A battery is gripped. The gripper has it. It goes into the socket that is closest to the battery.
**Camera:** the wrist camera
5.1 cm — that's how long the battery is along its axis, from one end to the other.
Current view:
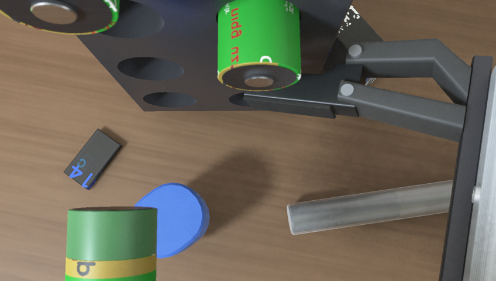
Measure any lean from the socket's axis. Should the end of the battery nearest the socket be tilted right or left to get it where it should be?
right
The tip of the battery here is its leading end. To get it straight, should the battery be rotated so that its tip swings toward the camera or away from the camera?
Away from the camera
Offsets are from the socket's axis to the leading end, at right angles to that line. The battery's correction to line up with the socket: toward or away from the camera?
Toward
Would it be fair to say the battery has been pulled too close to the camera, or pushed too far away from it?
pushed
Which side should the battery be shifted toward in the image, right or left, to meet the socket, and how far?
Left, 1.2 mm
